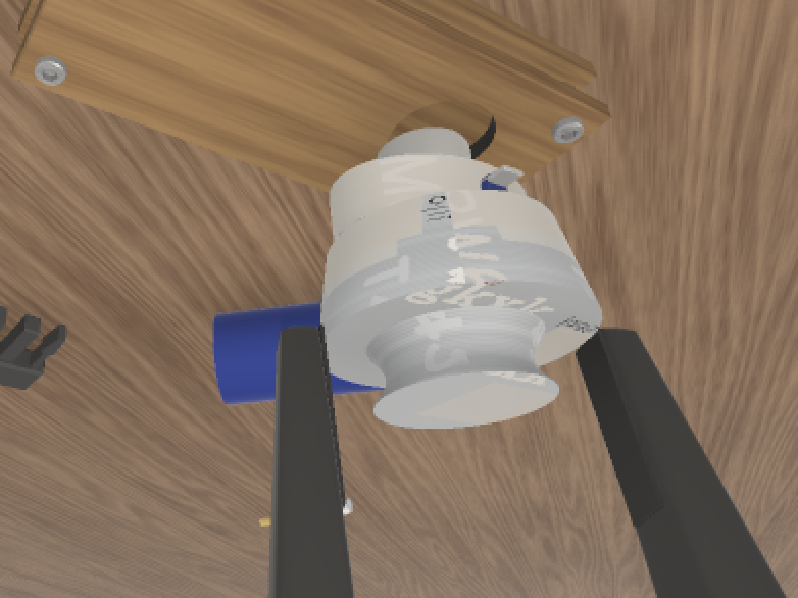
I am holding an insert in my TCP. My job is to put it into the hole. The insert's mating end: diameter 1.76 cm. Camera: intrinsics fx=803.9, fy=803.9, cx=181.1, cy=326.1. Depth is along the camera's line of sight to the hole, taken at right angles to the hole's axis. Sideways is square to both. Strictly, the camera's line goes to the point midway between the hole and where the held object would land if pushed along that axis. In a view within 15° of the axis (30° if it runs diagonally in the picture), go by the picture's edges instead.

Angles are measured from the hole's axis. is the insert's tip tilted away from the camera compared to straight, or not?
no

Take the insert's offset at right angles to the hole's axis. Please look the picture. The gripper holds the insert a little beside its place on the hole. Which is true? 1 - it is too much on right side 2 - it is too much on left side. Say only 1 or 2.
2

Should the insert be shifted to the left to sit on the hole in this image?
No
